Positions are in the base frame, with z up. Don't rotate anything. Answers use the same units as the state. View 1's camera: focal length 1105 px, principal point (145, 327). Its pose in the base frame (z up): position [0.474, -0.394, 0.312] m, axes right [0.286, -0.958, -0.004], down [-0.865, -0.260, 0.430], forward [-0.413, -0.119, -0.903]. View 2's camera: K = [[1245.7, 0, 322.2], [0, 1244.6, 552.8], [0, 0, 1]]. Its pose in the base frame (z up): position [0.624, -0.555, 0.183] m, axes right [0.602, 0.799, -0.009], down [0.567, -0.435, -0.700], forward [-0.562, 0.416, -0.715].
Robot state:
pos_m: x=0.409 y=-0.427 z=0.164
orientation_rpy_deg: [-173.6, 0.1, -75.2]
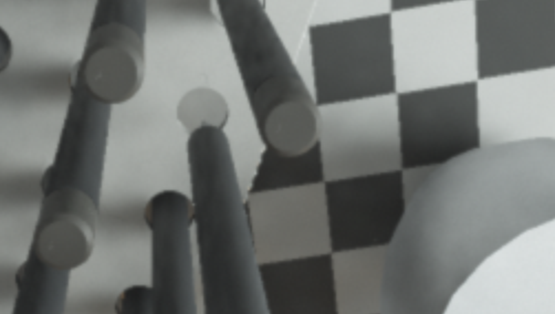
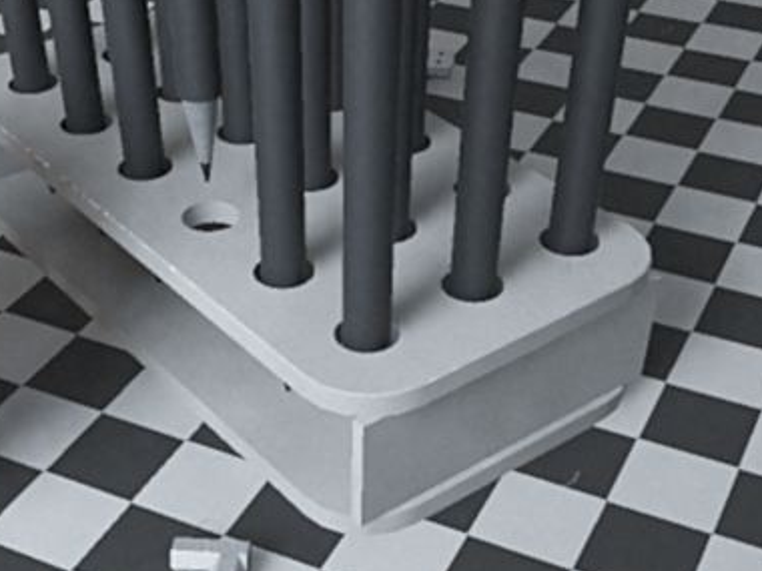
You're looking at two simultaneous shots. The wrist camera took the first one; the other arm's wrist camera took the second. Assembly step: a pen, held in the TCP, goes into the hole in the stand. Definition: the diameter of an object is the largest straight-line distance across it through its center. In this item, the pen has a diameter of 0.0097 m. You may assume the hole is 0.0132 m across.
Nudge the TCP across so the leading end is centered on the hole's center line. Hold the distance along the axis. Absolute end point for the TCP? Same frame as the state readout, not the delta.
x=0.409 y=-0.427 z=0.164
